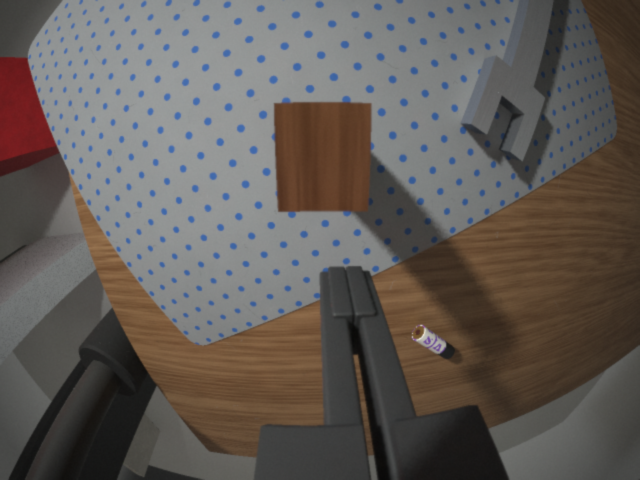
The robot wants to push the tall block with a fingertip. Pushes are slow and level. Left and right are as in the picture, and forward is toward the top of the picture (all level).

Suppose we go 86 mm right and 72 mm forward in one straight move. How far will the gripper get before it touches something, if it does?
All the way
